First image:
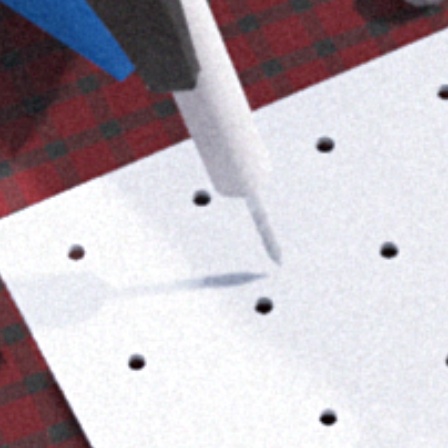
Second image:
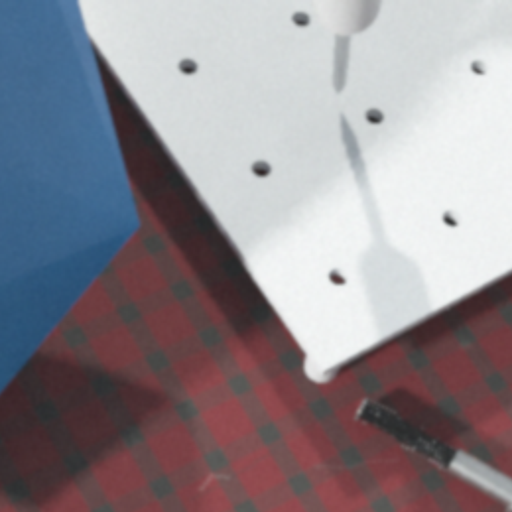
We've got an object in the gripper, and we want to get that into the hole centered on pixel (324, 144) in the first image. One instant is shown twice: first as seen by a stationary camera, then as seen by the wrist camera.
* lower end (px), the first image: [280, 266]
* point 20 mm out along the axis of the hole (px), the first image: [325, 66]
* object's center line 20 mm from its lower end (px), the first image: [243, 177]
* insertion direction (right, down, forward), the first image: [0.01, 0.44, 0.90]
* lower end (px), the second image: [338, 94]
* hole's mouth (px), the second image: [188, 66]
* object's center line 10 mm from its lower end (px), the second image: [341, 53]
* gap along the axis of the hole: 1.6 mm
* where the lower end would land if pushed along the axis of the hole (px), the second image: [336, 103]
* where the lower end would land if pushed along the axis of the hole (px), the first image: [280, 272]

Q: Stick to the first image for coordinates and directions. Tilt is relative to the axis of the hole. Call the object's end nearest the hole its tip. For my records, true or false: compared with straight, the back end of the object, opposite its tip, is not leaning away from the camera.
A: False

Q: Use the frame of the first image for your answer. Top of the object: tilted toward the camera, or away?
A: Away

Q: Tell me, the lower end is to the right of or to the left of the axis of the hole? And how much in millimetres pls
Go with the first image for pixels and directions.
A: 6.3 mm left

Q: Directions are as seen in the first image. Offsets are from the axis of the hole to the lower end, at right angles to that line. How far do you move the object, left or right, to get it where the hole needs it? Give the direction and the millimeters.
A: 6.3 mm right

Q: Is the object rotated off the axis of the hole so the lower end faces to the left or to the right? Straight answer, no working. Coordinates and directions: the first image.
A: right

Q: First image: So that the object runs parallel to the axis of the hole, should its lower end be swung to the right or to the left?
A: left

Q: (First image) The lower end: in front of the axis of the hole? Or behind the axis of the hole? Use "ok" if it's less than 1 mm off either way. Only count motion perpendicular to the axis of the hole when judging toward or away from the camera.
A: in front

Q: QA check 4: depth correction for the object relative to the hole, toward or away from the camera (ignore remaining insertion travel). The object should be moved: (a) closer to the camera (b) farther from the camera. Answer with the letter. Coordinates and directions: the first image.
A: b

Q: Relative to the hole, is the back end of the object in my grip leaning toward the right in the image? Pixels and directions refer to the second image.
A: No

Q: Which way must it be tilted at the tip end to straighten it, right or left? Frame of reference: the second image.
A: left
